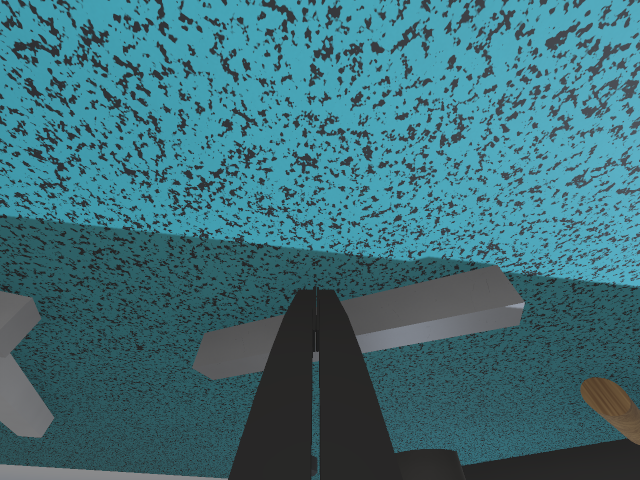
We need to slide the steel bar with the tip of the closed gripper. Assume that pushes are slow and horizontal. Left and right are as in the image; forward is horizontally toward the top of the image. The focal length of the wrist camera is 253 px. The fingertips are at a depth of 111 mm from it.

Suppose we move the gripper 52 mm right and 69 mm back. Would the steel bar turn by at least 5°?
Yes.

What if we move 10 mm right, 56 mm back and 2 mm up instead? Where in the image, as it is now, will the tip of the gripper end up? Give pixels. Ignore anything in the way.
(334, 360)
